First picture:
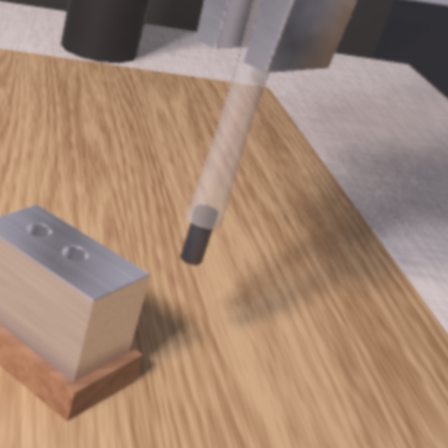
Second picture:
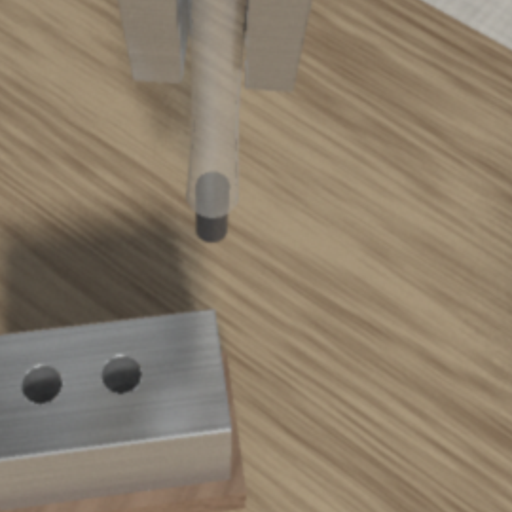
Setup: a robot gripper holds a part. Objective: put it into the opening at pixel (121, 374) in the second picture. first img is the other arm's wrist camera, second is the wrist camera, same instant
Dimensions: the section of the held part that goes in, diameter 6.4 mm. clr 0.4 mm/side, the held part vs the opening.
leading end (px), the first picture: [190, 259]
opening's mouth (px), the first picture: [75, 253]
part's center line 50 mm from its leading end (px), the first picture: [243, 96]
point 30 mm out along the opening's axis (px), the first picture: [96, 156]
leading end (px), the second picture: [211, 229]
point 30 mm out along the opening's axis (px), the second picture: [109, 301]
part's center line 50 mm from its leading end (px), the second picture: [216, 77]
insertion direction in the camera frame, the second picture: [-0.02, 0.58, 0.81]
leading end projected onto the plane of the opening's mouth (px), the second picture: [211, 230]
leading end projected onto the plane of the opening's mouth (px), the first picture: [190, 260]

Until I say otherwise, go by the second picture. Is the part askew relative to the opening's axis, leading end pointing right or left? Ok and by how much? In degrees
left, 1 degree

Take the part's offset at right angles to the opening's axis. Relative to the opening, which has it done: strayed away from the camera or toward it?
away

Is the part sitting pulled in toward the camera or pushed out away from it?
Pushed out away from the camera, 28.4 mm.

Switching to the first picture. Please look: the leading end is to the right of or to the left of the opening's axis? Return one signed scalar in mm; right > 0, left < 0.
31.5

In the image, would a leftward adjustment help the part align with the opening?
Yes
